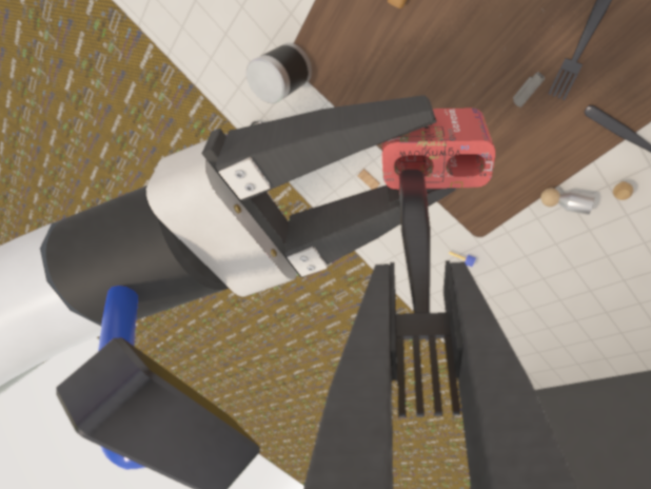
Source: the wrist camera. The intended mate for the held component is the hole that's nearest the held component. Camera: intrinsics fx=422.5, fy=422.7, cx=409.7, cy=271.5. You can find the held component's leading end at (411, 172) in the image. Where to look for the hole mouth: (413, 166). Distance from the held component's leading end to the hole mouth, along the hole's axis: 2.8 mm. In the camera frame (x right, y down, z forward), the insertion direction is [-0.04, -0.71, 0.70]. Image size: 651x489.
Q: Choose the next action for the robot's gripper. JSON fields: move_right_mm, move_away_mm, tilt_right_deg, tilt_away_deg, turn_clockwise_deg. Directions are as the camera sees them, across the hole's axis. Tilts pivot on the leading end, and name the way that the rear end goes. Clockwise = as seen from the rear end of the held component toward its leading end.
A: {"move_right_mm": 1.3, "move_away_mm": -1.2, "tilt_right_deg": 0, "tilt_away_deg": 0, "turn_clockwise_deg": 0}
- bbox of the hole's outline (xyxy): [393, 154, 433, 178]
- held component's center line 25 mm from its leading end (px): (413, 201)
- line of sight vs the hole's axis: 32°
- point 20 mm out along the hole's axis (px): (415, 189)
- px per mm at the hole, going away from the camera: 1.7
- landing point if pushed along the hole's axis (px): (411, 169)
